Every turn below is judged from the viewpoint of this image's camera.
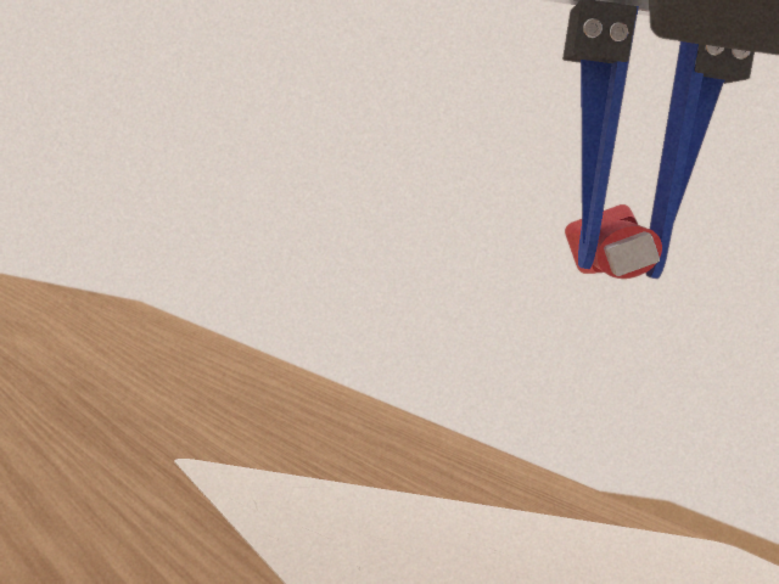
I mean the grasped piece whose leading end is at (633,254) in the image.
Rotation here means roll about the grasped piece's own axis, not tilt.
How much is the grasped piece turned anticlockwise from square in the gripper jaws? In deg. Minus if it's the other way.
28
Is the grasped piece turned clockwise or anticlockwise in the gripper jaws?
Anticlockwise
